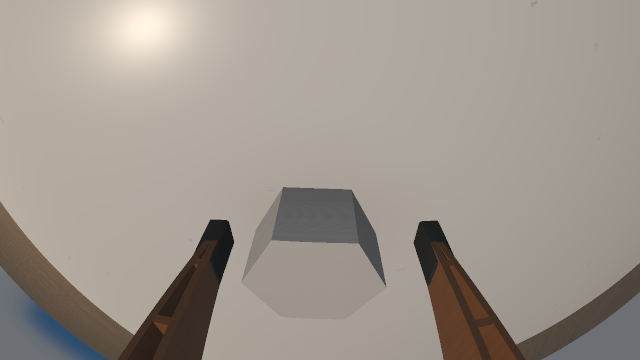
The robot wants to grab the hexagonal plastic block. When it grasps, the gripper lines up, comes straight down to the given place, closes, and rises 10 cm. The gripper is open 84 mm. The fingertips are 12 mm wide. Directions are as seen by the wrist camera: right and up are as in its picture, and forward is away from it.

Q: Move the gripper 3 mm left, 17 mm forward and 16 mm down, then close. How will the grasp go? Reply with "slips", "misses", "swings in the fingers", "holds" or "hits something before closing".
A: holds
